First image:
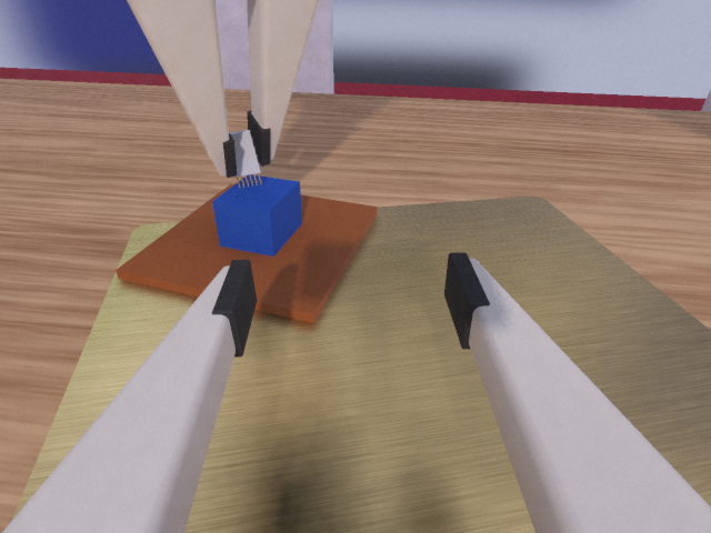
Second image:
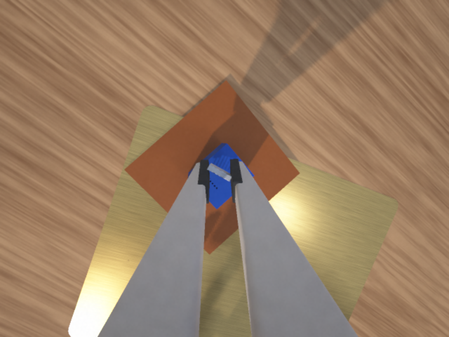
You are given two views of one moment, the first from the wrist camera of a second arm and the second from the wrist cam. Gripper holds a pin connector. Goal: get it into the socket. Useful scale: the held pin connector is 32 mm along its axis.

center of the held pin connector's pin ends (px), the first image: (250, 186)
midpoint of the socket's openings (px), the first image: (247, 196)
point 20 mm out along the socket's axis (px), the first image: (242, 163)
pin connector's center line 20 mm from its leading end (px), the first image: (241, 153)
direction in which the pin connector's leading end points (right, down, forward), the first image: [0.13, 0.82, 0.56]
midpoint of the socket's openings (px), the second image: (211, 182)
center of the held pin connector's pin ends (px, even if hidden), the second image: (219, 169)
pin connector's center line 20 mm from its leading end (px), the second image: (219, 171)
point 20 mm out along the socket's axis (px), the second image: (214, 188)
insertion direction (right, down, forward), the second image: [-0.14, -0.12, 0.98]
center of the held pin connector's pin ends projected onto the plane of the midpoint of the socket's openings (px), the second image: (219, 169)
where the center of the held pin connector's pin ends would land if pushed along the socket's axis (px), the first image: (251, 188)
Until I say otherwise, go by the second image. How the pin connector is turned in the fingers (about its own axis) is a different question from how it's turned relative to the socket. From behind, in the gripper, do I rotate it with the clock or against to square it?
against
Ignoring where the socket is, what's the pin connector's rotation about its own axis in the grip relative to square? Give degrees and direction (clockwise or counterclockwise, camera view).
31° clockwise
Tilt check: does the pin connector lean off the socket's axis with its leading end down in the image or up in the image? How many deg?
4 deg down
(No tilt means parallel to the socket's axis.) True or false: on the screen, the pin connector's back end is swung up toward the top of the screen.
True
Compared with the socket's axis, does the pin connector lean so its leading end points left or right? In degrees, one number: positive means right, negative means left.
7
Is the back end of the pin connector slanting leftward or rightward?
It slants leftward.
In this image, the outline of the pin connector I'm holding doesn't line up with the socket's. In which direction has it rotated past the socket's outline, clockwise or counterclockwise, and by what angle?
Counterclockwise, 20°.
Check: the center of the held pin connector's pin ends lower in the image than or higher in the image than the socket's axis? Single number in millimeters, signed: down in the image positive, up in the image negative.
-10.3
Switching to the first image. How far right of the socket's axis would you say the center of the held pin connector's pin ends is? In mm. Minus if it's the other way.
2.8
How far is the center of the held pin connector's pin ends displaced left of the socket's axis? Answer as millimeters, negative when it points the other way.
-2.8
